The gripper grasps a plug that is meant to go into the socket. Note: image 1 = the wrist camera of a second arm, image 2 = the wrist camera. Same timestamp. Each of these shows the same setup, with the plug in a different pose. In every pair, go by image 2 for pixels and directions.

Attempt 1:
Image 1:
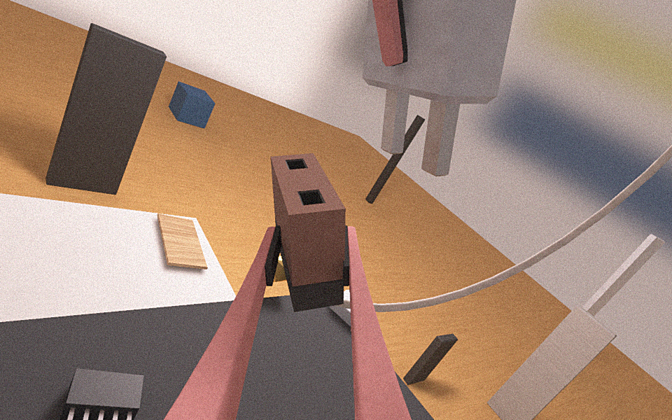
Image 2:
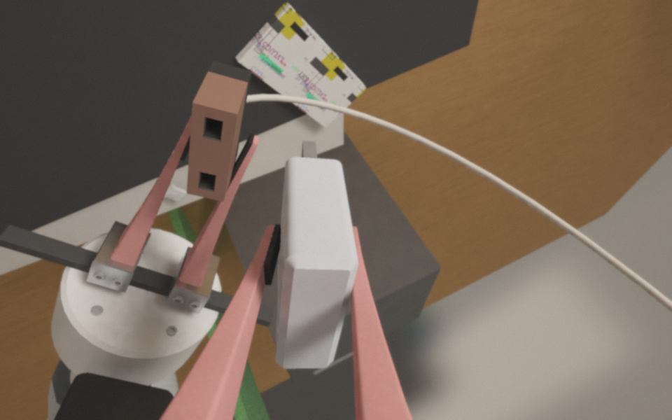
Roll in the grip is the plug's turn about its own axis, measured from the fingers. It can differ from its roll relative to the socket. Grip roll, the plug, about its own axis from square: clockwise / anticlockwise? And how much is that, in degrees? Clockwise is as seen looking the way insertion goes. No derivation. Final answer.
Clockwise, 8°
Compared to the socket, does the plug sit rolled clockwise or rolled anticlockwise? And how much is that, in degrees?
Anticlockwise, 9°
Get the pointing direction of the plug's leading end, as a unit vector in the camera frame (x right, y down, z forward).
[-0.09, -0.65, 0.75]

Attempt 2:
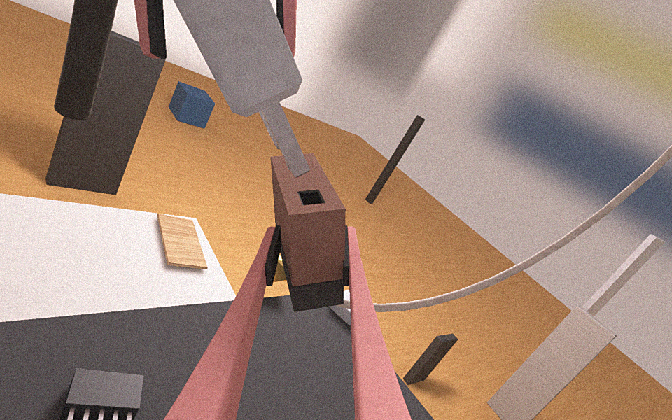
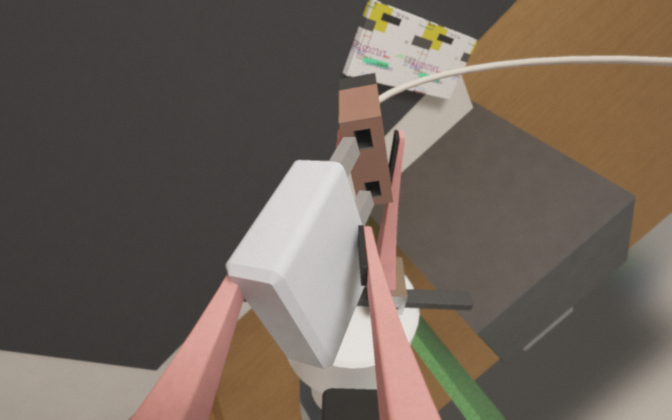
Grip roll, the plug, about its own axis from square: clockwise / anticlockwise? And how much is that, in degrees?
Anticlockwise, 16°
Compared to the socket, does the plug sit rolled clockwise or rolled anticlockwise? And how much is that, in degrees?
Anticlockwise, 4°
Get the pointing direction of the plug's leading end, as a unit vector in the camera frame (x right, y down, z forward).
[0.37, -0.70, 0.61]

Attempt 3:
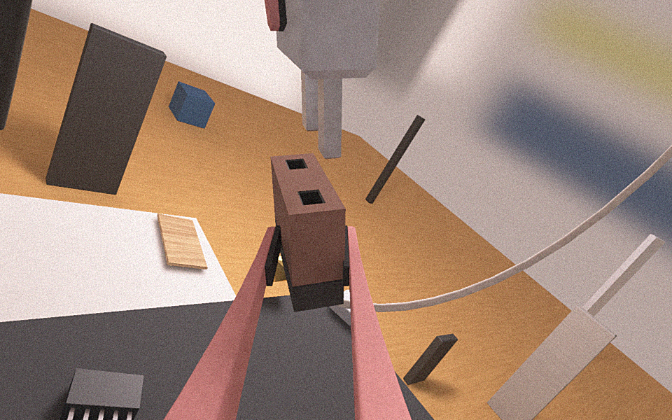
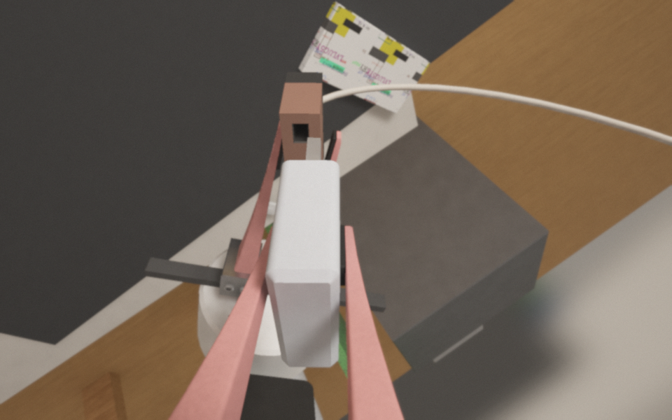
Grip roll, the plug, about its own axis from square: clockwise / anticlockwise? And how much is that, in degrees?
0°
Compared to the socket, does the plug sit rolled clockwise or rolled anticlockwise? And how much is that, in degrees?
0°
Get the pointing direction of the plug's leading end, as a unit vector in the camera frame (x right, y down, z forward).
[0.00, -0.71, 0.71]

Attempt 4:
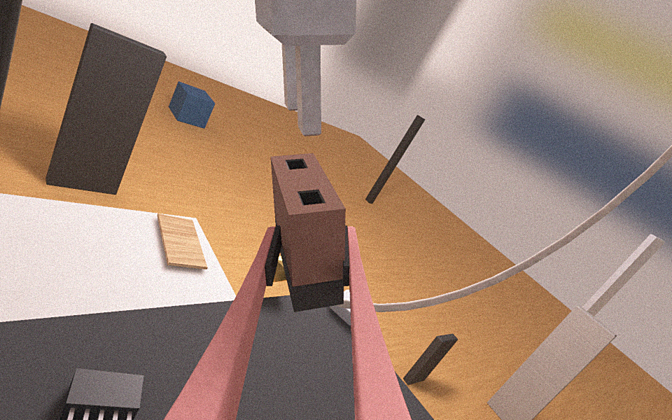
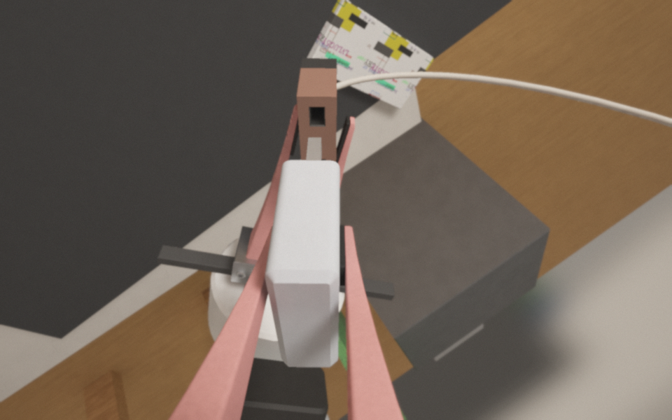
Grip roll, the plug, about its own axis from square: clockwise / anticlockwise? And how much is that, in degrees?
0°
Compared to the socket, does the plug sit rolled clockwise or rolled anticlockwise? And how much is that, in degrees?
0°
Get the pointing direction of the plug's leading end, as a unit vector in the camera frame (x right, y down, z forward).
[0.01, -0.71, 0.70]

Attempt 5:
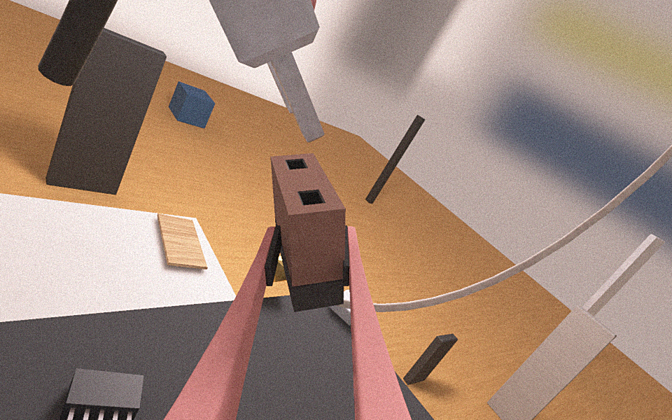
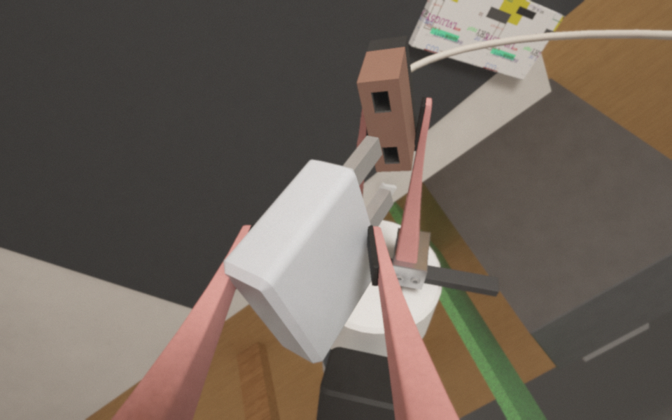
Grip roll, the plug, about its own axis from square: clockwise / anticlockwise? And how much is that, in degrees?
Anticlockwise, 17°
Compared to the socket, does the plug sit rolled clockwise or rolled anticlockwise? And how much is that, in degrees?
Anticlockwise, 1°
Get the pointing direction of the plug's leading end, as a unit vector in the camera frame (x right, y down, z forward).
[0.52, -0.71, 0.48]
